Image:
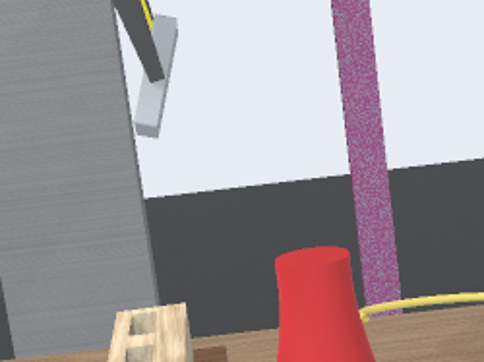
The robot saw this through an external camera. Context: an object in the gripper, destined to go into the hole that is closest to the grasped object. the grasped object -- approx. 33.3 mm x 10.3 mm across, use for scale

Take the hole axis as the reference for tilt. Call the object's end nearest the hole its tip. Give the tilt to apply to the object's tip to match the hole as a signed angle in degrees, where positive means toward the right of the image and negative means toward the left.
+19°
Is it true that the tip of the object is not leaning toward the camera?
No
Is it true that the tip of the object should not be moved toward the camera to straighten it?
Yes
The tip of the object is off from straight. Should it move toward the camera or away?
away
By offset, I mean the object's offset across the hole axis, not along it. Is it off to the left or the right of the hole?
right
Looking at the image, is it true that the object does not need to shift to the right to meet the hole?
Yes
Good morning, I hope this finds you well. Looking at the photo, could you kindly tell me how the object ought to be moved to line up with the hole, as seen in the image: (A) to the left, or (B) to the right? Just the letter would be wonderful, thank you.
A
